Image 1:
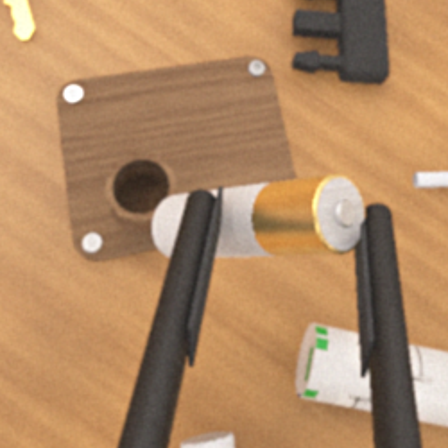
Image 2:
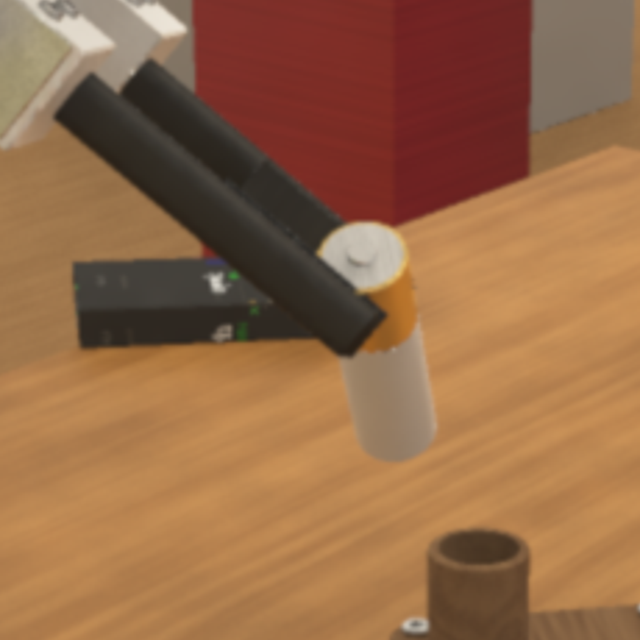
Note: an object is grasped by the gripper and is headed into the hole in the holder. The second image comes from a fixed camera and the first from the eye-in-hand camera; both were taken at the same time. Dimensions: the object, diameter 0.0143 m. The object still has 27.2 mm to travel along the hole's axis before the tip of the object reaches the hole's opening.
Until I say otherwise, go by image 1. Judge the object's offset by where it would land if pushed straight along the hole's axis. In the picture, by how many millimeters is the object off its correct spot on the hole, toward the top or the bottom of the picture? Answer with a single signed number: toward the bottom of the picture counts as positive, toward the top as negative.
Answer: +14.1 mm
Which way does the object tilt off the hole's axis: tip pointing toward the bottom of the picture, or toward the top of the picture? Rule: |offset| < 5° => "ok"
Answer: ok
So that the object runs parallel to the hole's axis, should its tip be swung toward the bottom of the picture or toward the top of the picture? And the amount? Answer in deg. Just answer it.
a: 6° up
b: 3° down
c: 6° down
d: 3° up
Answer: b
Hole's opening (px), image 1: [141, 186]
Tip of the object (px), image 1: [177, 226]
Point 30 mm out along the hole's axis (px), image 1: [139, 161]
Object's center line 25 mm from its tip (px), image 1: [249, 220]
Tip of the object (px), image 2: [396, 429]
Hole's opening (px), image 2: [478, 547]
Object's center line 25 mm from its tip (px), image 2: [380, 347]
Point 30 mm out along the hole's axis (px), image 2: [480, 397]
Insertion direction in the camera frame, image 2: [-0.06, 0.91, 0.41]
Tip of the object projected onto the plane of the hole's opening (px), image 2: [396, 567]
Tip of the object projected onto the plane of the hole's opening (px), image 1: [173, 240]
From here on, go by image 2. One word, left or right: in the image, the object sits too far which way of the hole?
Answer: left
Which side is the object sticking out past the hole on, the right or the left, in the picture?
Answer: left
